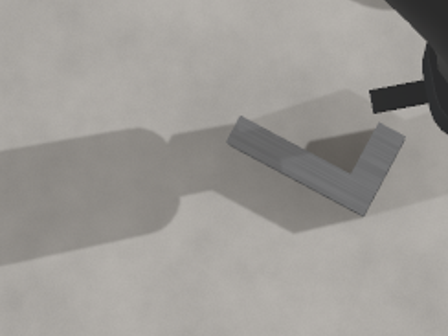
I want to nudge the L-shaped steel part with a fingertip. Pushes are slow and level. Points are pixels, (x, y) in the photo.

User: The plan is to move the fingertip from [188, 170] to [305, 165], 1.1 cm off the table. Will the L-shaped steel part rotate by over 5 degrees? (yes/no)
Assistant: yes
